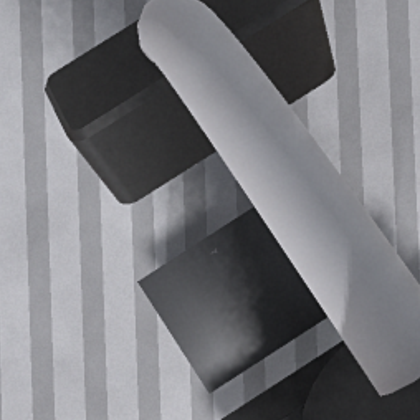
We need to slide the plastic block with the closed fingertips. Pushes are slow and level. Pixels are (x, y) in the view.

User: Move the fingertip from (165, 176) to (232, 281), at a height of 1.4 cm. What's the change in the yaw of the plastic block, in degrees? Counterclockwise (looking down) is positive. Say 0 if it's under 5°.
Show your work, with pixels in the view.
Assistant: In the view, it goes mostly down.
The center of mass is at (239, 293).
The push's line passes through the center of mass.
Pushing down, through the center of mass, slides it with almost no turn.
Answer: 0
